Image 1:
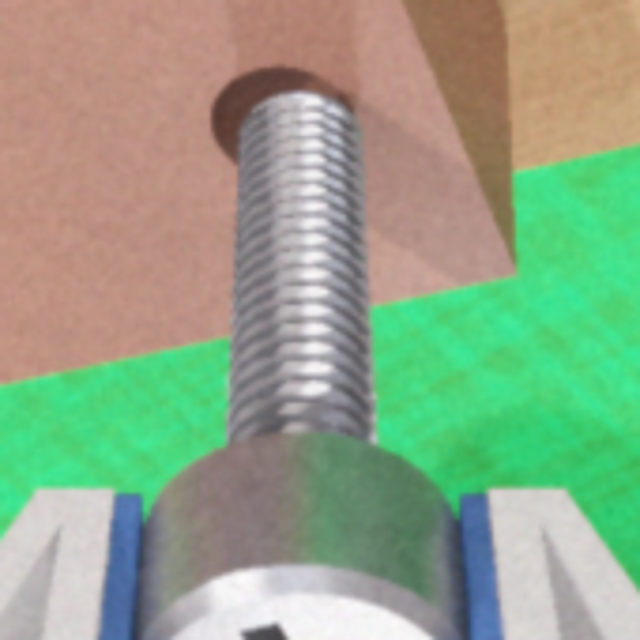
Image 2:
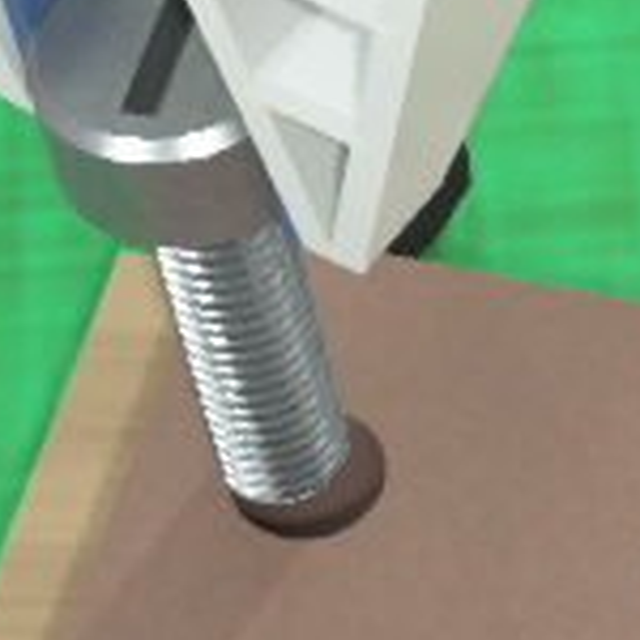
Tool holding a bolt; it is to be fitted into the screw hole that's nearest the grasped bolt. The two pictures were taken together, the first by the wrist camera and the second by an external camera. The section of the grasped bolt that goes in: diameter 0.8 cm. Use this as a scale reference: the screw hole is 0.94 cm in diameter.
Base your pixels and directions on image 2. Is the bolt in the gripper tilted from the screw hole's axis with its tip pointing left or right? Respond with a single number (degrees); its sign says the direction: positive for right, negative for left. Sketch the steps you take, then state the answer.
Tip at [283, 452]
30 mm back along its center line: [191, 118]
If it were straight, that would be at [229, 132]
The difference has a component of 35.8 px left
At about 19.34 px/mm, that's 35.8 / 19.34 = 1.9 mm
Its rear end leans asin(1.9 / 30) = 4° that way, so its tip points right
Final answer: 4
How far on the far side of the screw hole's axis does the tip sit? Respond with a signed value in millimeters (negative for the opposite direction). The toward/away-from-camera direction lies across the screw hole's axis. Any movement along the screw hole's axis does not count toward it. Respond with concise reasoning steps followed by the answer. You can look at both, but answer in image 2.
Image 2: tip at [283, 452], screw hole at [306, 472]
Image 1: tip at [301, 137], screw hole at [283, 124]
Let g be the gap along the axis, d the offset away from image 2's camera, and s the offset to the right in image 2
s ≈ -1.2 mm
In image 2 it looks 1.4 mm out along the axis: 0.56 g + 0.83 d = 1.4
In image 1 it looks 1.2 mm across the axis (right is positive): 0.77 d - 0.64 s = 1.2
Solving: g = 1.7 mm, d = 0.6 mm
Final answer: 0.6
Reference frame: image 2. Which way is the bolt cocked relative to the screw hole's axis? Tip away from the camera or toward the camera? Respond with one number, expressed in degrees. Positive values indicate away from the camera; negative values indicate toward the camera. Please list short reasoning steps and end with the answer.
Tip at [283, 452]
30 mm back along its center line: [191, 118]
If it were straight, that would be at [229, 132]
The difference has a component of 20.4 px away from the camera
At about 14.91 px/mm, that's 20.4 / 14.91 = 1.4 mm
Its rear end leans asin(1.4 / 30) = 3° that way, so its tip points toward the camera
Final answer: -3
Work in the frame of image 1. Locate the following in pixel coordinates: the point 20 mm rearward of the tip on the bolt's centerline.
[301, 397]
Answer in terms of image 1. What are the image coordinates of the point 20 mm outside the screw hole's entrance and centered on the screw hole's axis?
[251, 379]
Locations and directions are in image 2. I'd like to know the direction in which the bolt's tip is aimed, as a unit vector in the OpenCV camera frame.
[0.07, 0.60, 0.80]
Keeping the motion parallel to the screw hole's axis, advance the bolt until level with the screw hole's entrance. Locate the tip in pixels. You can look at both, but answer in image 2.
[285, 467]
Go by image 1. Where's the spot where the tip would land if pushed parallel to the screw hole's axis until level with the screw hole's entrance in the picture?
[303, 121]
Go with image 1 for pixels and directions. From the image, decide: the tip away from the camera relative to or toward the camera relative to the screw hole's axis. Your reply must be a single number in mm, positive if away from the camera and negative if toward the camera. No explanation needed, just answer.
-0.5
